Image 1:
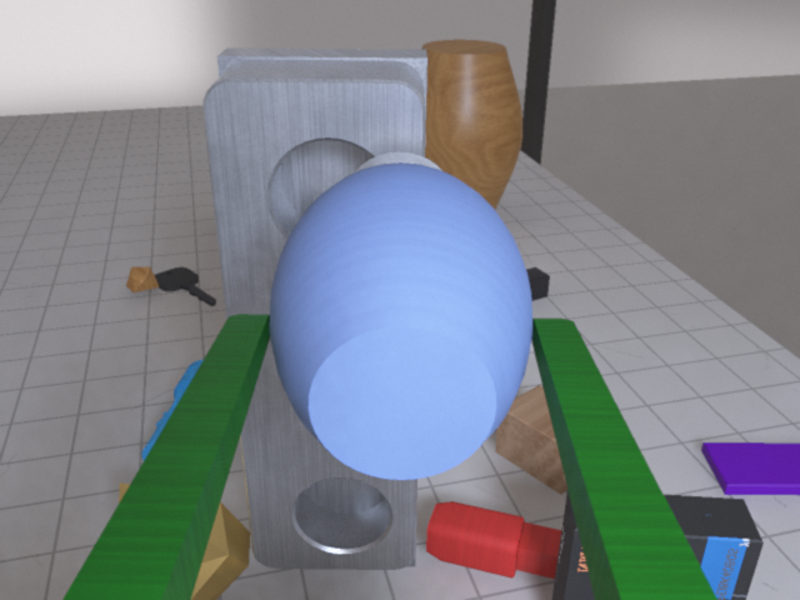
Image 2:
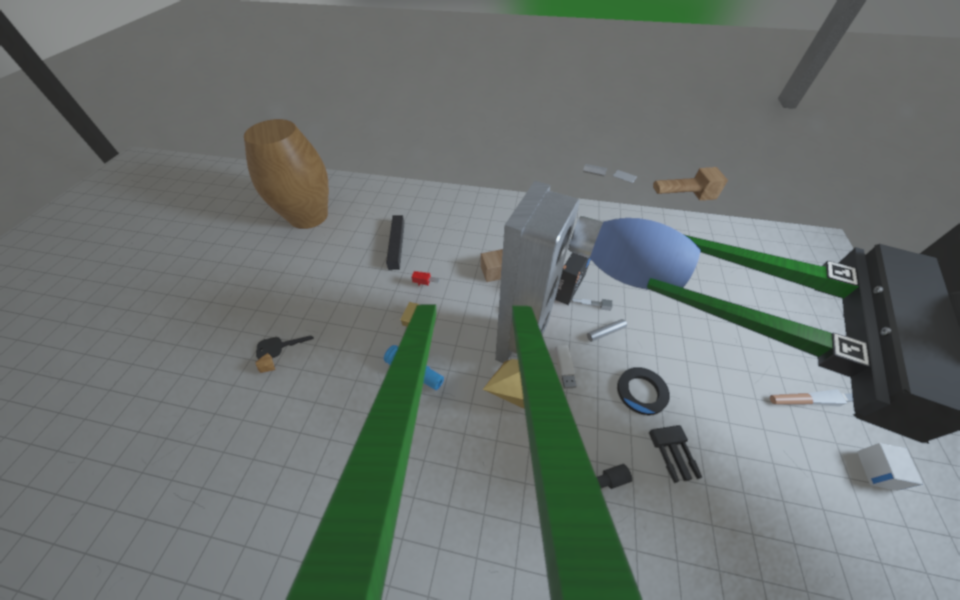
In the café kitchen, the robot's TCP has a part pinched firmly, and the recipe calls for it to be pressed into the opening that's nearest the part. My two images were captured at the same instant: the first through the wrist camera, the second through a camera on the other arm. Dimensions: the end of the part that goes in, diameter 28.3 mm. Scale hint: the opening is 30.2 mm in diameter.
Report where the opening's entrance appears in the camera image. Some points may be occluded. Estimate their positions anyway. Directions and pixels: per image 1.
(330,200)

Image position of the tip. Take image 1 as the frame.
(399,205)

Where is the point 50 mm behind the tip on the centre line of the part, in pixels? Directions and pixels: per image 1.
(400,301)

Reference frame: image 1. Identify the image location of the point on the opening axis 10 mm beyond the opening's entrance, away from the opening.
(327,214)

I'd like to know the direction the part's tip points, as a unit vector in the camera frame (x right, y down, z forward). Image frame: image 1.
[-0.01, -0.48, 0.88]

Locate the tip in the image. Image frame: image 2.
(574,233)

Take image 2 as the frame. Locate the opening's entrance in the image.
(563,246)

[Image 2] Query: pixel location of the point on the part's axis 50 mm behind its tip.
(640,253)

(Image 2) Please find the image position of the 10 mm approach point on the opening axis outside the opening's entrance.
(576,250)

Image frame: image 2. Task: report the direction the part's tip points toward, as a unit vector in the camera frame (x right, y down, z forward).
[-0.90, -0.35, 0.27]

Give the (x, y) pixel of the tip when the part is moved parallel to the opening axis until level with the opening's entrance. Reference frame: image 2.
(570,232)

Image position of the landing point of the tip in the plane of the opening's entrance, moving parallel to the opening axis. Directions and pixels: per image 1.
(399,201)

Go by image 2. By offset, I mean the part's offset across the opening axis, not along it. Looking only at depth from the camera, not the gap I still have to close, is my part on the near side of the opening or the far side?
It's on the far side.

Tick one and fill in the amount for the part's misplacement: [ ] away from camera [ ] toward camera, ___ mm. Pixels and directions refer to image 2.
Away from camera, 13 mm

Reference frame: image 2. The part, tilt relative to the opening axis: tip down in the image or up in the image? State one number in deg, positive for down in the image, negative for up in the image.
0

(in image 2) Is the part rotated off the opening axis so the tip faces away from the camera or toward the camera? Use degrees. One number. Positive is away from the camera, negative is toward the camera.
-1

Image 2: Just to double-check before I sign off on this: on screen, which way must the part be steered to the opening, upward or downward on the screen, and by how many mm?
Downward, 11 mm

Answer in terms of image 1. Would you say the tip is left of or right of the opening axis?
Right

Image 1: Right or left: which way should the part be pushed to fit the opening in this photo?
It should be pushed to the left.
